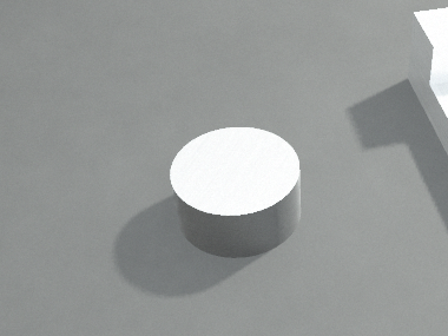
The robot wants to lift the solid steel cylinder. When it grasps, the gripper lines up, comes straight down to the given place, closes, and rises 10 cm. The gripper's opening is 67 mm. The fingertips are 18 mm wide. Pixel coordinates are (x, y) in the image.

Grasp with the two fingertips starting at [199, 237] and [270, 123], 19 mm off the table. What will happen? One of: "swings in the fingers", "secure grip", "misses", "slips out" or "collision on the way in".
secure grip
